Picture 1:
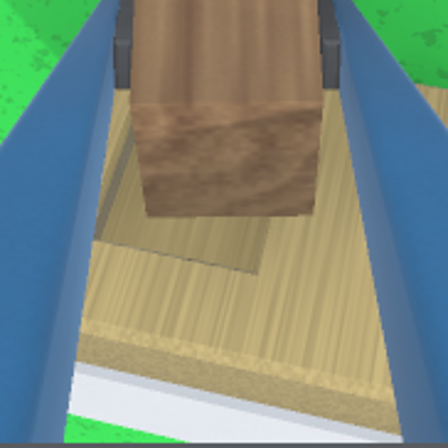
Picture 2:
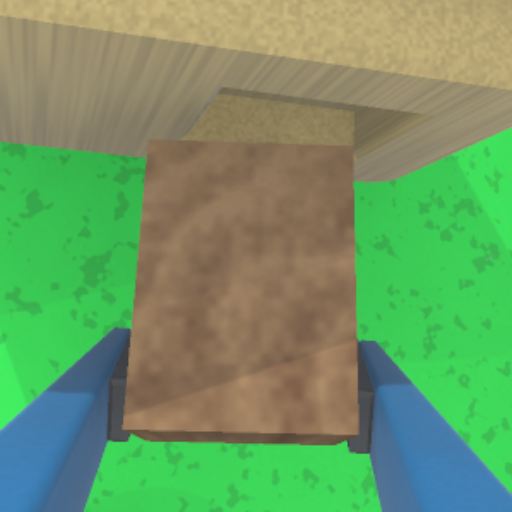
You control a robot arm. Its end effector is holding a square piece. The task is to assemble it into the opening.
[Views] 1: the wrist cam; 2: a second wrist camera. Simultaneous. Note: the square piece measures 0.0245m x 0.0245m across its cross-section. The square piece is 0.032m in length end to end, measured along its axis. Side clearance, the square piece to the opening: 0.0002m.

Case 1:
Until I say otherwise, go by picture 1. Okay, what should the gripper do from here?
Tilt the square piece's rear end 8° away from the camera, pivoting on its leading end. Turn it 13° clockwise, as seen from its rear end. Shift the square piece 5.9 mm left and 3.0 mm towards the camera. Then guide it straight in.
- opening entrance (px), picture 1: [190, 183]
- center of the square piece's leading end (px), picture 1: [229, 143]
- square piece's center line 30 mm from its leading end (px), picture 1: [226, 32]
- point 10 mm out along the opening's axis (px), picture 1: [190, 143]
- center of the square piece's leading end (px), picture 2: [249, 176]
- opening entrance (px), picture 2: [297, 128]
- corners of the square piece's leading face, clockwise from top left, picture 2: [148, 139], [353, 146], [332, 207], [164, 202]
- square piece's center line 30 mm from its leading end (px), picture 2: [241, 417]
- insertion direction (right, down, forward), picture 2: [0.05, -0.96, 0.29]
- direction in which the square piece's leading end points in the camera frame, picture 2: [0.02, -0.91, 0.42]
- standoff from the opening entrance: 6.2 mm
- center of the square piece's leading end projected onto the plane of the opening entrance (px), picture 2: [252, 131]
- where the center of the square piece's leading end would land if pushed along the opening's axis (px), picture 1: [228, 167]
